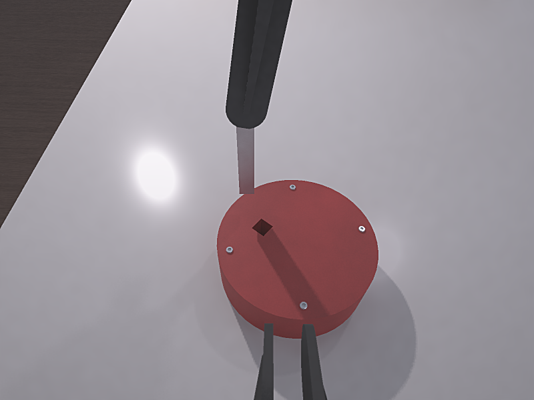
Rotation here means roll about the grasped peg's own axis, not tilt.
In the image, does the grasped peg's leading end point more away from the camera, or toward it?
away

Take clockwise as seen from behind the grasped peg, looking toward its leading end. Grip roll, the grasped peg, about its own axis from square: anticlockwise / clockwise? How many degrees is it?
clockwise, 1°

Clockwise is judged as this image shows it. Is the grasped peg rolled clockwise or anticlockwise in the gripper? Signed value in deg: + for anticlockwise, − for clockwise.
-1
